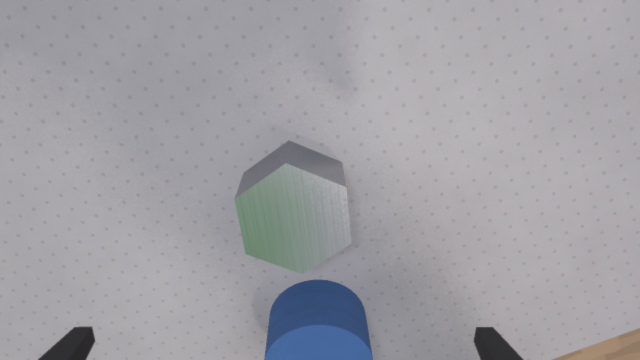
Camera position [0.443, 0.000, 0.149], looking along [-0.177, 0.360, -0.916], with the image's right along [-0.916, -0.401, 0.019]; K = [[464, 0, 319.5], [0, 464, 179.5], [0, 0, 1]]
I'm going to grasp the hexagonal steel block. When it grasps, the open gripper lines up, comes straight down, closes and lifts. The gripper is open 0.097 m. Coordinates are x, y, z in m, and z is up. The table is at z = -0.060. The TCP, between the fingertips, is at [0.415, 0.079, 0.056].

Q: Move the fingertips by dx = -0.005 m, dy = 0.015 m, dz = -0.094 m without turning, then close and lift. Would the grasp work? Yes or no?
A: Yes

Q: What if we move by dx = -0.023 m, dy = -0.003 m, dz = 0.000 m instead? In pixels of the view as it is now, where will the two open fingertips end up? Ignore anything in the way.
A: [187, 351] and [557, 351]

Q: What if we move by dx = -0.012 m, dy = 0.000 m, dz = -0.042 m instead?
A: [180, 257] and [464, 258]

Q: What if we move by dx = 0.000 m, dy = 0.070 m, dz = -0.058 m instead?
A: [114, 358] and [344, 358]

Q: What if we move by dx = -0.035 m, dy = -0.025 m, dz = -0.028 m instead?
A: [269, 242] and [585, 244]
